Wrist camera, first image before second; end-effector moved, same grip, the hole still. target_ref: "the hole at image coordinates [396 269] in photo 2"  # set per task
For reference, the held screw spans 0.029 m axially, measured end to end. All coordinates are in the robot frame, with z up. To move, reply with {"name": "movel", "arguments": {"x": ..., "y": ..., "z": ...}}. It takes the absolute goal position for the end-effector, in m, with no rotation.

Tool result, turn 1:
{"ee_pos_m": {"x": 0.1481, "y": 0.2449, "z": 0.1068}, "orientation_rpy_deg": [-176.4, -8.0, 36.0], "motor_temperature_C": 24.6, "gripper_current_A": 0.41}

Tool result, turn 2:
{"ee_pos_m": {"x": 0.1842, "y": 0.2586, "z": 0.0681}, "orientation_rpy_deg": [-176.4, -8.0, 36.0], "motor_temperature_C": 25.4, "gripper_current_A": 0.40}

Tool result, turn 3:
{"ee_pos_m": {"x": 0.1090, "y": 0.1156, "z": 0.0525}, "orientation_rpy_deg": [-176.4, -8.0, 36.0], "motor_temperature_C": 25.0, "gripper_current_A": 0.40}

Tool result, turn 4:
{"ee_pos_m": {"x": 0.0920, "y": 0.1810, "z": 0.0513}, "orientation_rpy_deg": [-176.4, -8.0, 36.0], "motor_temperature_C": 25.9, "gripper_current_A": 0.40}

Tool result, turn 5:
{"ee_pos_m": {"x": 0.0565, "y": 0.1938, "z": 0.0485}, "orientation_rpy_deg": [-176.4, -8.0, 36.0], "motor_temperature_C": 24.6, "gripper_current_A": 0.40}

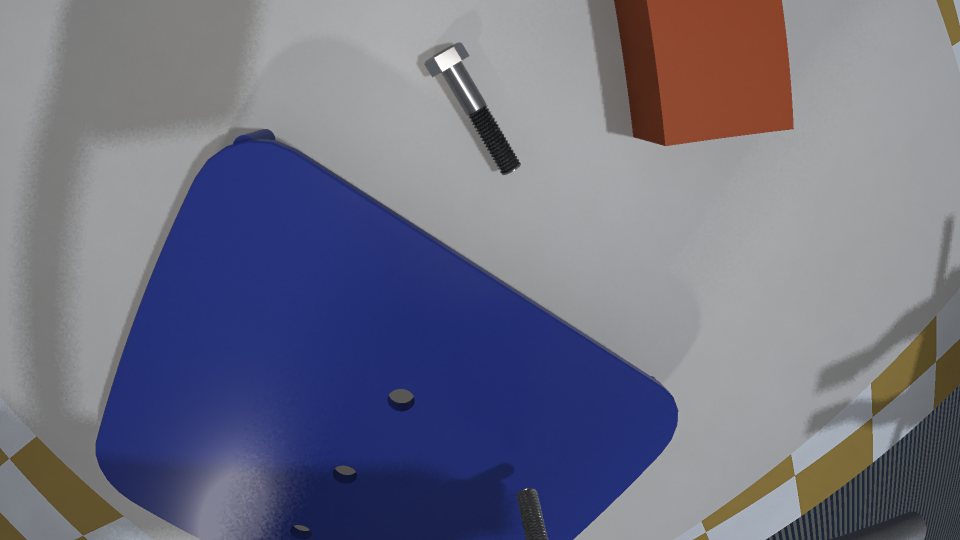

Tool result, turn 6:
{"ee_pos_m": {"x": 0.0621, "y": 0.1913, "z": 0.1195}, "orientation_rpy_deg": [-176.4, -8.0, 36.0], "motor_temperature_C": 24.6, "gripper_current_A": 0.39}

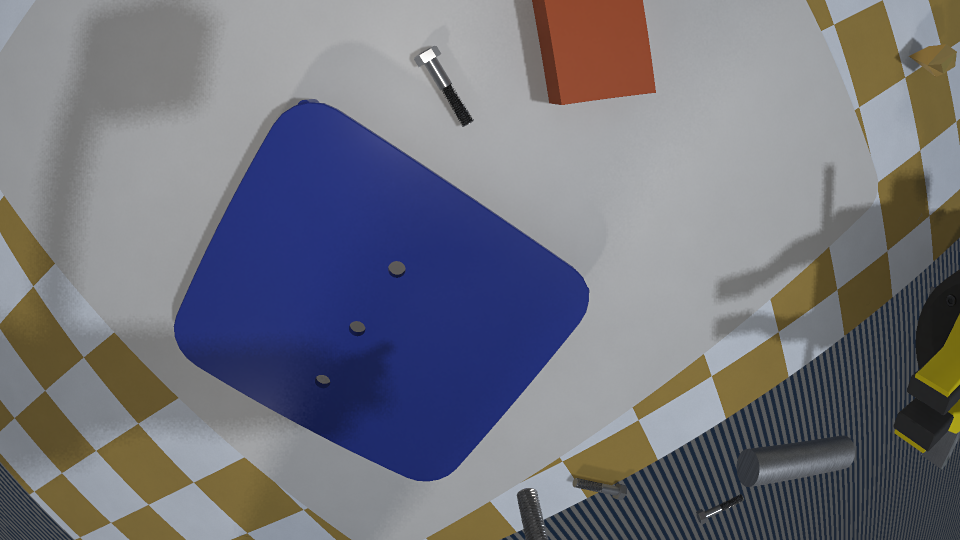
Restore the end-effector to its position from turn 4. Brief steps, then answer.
Now at {"x": 0.0621, "y": 0.1913, "z": 0.1195}
Move by {"x": 0.0299, "y": -0.0103, "z": -0.0682}
x: 0.0621 + 0.0299 = 0.0920
y: 0.1913 - 0.0103 = 0.1810
z: 0.1195 - 0.0682 = 0.0513
Final answer: {"name": "movel", "arguments": {"x": 0.0920, "y": 0.1810, "z": 0.0513}}

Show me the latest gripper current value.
0.39 A
